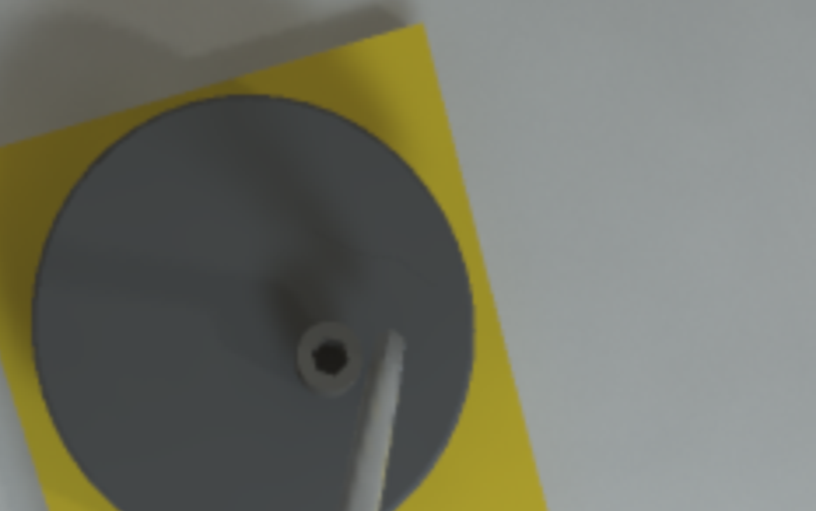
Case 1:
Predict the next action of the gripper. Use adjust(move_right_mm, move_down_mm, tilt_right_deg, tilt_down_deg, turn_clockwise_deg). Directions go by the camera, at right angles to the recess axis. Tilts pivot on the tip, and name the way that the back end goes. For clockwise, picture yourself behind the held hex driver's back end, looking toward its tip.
adjust(-7.2, 1.3, 8, -30, -20)
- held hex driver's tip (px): (389, 344)
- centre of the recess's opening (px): (330, 356)
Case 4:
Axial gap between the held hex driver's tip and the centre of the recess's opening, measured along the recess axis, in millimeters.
Can't tell exactly from nearly end-on: probably 0 to 10 mm. A look from the side would help.
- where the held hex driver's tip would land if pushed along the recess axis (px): (388, 346)
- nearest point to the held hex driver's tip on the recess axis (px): (330, 354)
